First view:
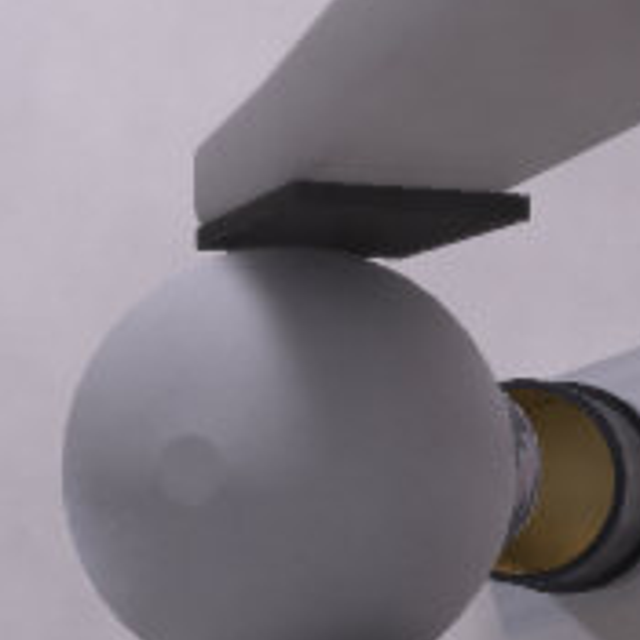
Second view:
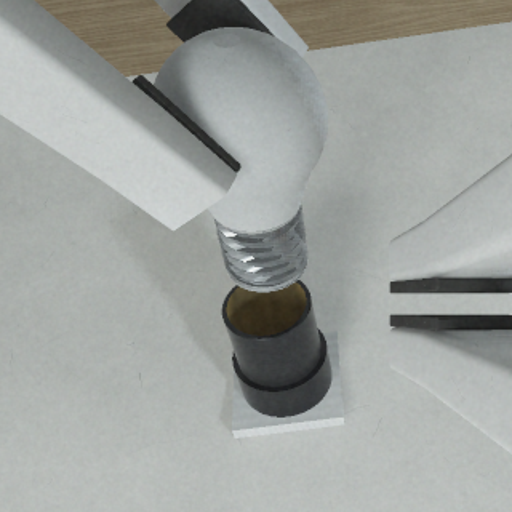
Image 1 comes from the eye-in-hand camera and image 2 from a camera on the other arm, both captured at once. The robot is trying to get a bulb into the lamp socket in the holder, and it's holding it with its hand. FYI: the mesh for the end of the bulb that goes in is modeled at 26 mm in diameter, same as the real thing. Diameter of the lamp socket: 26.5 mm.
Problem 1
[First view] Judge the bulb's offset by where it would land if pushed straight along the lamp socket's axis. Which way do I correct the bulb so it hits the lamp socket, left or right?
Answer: right

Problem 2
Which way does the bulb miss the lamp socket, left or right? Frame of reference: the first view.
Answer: left

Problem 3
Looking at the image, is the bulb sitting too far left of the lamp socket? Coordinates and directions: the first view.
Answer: Yes

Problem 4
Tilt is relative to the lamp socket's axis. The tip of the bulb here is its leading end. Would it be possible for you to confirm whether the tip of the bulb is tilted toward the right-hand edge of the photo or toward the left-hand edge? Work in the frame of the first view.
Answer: It is tilted toward the right-hand edge.

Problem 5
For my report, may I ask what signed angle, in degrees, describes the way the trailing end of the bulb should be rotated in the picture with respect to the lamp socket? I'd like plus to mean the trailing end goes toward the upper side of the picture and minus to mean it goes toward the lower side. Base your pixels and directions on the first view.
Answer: +2°

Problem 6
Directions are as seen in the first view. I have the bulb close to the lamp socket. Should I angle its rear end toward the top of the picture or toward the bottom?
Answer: Top
